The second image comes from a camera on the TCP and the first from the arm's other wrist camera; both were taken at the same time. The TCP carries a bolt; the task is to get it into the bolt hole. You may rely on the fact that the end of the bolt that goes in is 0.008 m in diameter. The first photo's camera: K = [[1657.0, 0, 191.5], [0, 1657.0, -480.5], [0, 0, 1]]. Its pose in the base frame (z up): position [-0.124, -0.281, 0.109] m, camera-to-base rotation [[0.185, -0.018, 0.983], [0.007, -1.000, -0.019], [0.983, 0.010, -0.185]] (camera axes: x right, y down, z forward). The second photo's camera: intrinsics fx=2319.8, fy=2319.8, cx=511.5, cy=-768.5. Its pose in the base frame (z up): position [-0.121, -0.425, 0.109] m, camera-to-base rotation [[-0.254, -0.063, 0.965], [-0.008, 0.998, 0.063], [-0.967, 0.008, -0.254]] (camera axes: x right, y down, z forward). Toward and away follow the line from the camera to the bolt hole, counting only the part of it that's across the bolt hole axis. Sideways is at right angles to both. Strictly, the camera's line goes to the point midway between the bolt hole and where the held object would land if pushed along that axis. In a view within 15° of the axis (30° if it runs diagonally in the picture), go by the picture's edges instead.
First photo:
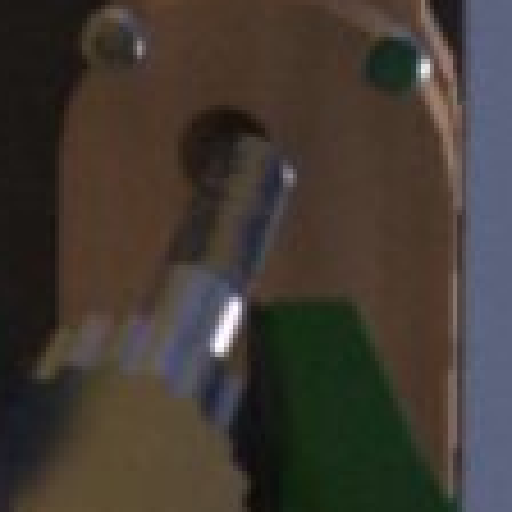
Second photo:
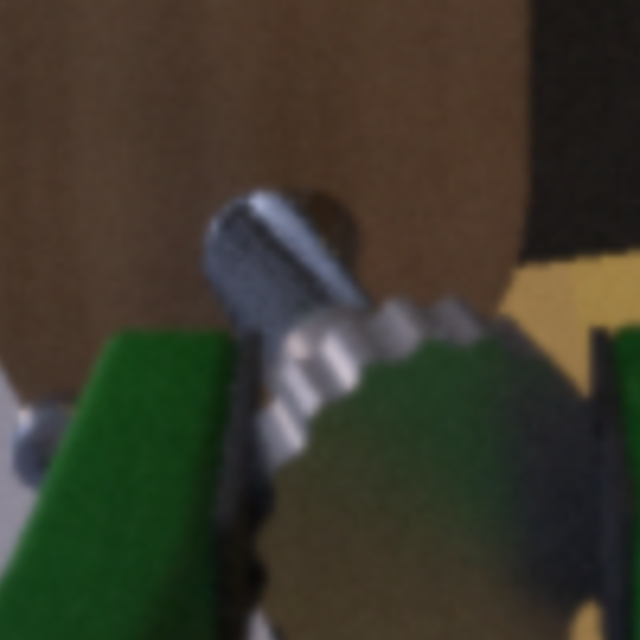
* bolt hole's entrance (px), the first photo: (226, 154)
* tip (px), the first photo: (251, 171)
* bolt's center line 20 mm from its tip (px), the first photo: (198, 297)
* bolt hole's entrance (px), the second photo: (294, 255)
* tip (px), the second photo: (258, 248)
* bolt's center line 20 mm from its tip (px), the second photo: (332, 362)
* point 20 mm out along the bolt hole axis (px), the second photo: (349, 414)
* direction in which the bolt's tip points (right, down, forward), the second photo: [-0.32, 0.07, 0.94]
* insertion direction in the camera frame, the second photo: [-0.25, -0.05, 0.97]
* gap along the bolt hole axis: 0.7 mm
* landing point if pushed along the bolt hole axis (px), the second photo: (257, 244)
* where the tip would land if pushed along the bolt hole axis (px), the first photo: (252, 168)
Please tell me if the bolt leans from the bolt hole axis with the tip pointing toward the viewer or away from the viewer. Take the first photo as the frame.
toward
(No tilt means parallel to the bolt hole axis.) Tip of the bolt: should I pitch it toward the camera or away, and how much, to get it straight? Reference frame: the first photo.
Away, 8°
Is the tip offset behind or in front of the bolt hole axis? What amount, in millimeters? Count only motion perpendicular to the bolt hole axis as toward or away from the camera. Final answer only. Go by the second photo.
1.8 mm in front
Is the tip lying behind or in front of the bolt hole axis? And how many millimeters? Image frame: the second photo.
1.8 mm in front
